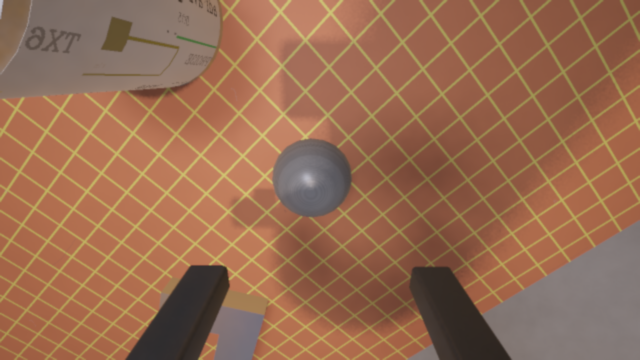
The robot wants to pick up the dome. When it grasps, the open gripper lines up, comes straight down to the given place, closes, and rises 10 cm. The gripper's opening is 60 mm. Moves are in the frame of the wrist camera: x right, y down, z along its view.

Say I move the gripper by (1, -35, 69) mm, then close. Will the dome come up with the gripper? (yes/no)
no
